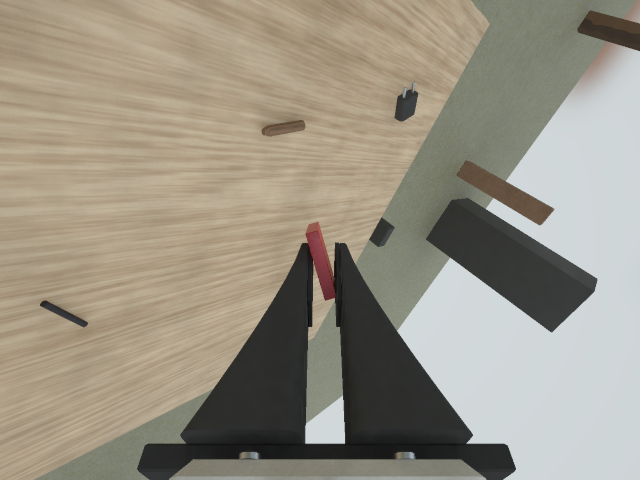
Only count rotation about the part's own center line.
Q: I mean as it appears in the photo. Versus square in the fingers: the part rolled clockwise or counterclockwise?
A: Counterclockwise
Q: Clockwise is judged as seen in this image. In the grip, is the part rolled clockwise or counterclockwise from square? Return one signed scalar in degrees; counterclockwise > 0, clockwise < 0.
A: +16
